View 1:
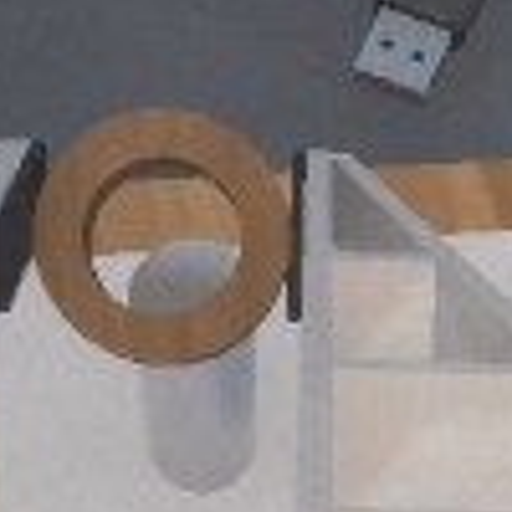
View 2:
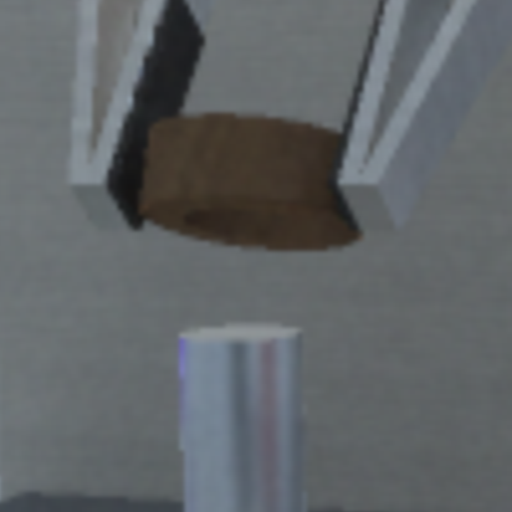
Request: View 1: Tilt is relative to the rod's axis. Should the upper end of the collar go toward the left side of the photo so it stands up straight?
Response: No
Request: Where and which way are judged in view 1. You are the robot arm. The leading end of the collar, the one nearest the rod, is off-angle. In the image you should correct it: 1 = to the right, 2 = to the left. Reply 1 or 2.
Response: 2
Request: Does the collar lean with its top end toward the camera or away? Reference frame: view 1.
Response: toward
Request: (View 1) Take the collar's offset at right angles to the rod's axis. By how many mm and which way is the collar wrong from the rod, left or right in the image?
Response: 1.5 mm left
